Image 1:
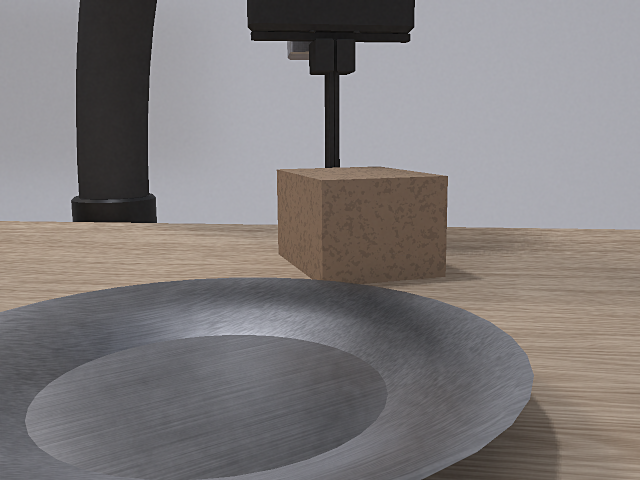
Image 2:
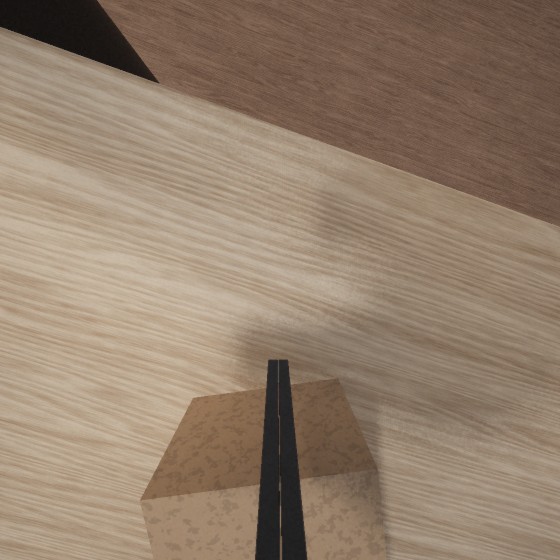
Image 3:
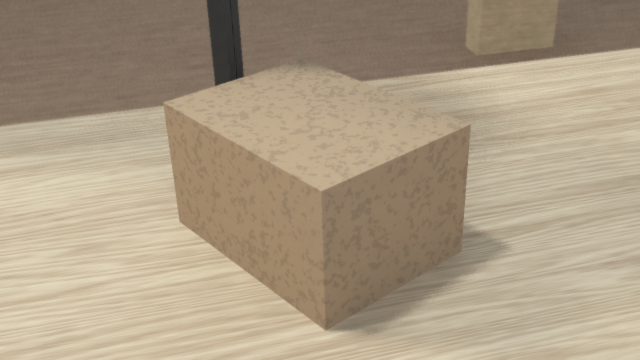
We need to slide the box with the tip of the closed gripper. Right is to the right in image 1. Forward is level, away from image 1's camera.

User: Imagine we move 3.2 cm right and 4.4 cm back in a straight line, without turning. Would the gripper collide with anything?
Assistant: Yes.
